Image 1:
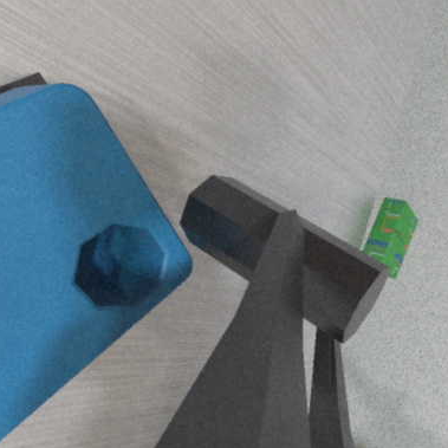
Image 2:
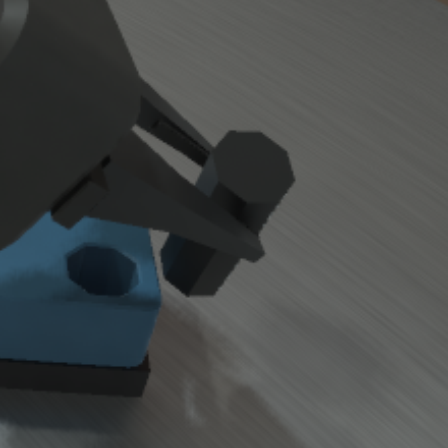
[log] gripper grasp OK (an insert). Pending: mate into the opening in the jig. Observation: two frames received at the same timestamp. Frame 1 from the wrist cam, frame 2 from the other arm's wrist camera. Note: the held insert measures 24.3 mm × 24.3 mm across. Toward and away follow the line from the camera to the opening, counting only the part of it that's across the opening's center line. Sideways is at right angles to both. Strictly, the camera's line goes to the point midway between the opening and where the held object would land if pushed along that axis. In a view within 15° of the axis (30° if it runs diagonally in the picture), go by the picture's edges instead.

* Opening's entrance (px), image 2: (103, 268)
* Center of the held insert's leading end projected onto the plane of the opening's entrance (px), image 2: (191, 274)

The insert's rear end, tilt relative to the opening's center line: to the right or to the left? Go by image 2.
Right

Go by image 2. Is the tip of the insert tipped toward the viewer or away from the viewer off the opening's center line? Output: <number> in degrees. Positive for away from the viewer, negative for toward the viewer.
21
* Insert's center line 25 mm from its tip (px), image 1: (267, 244)
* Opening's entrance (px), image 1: (125, 267)
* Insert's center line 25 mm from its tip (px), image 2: (216, 229)
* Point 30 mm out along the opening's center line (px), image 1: (182, 295)

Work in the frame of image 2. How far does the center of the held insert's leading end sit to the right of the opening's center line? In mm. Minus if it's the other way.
30.2

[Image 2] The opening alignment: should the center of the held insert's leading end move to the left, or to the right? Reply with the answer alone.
Left
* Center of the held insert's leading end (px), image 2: (194, 264)
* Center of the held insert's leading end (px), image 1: (210, 209)
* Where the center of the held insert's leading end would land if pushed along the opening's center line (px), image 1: (202, 207)
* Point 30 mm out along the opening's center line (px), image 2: (120, 199)
